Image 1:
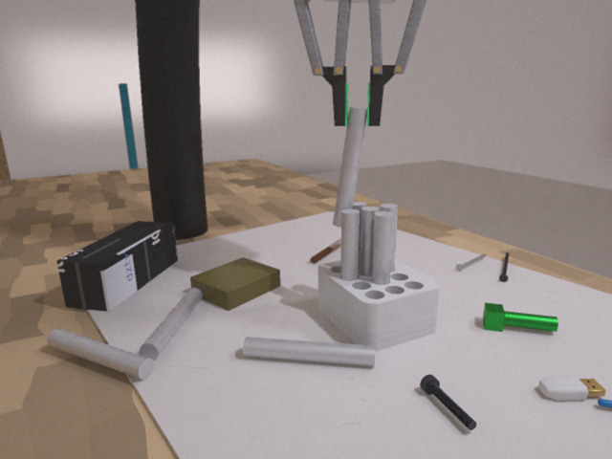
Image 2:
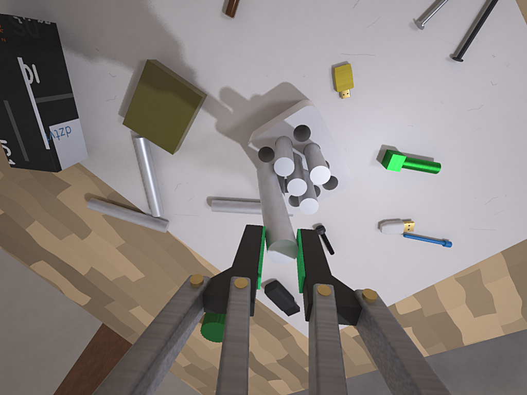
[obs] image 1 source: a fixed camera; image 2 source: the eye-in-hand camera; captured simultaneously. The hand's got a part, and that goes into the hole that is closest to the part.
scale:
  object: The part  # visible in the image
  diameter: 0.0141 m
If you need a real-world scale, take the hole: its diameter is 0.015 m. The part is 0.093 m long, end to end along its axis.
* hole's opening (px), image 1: (338, 269)
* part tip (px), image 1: (340, 224)
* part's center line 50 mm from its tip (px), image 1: (350, 164)
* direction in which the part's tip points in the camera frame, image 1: [-0.12, 0.94, 0.32]
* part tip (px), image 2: (265, 171)
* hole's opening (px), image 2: (266, 154)
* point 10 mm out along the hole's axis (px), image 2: (265, 158)
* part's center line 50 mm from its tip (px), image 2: (272, 203)
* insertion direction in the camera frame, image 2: [0.06, -0.47, 0.88]
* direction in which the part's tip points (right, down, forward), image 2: [-0.07, -0.47, 0.88]
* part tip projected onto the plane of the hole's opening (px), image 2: (268, 154)
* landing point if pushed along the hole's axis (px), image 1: (340, 269)
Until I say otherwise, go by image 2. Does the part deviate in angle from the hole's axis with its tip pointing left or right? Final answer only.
left
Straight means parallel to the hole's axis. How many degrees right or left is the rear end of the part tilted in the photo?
8° right.
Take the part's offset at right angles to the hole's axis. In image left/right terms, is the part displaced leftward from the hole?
No
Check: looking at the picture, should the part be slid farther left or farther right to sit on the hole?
Farther left
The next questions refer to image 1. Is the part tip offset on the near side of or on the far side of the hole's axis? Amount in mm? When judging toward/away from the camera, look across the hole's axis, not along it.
0 mm
